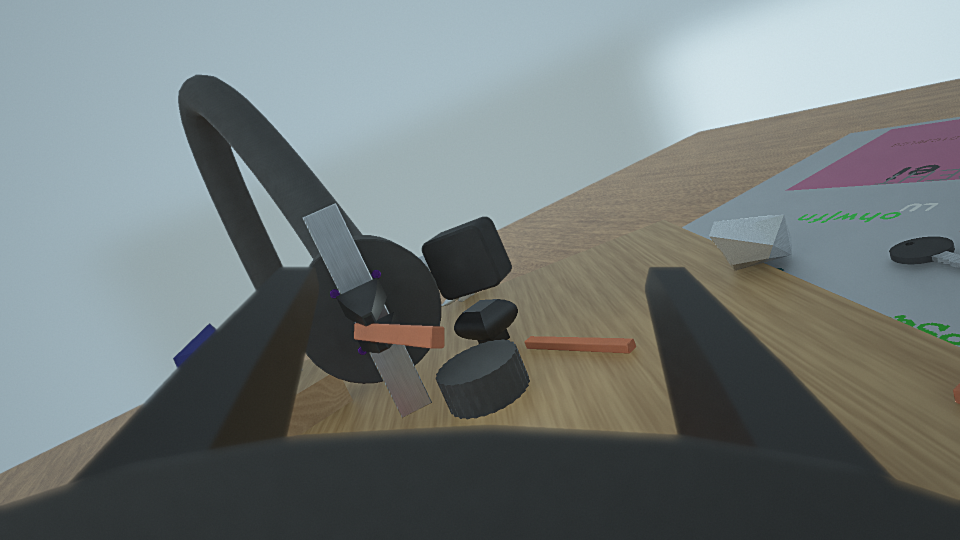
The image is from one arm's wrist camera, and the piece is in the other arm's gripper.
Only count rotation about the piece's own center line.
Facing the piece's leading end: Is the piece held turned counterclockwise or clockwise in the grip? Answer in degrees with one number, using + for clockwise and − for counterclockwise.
+29
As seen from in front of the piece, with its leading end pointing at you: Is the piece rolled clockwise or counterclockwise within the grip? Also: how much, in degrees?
29° clockwise
